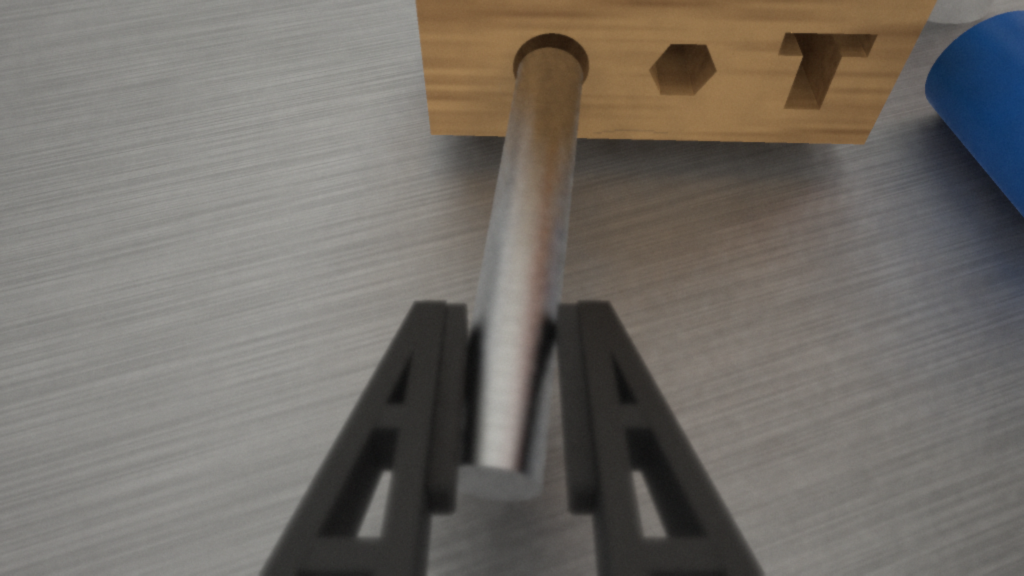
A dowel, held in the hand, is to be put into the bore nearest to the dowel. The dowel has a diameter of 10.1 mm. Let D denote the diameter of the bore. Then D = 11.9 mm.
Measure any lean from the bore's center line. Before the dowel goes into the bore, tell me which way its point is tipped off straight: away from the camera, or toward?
Toward

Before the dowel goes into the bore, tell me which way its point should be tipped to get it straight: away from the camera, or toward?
Away

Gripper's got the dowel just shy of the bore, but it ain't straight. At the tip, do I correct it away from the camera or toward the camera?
Away

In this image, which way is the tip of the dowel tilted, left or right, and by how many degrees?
Right, 5.1 degrees
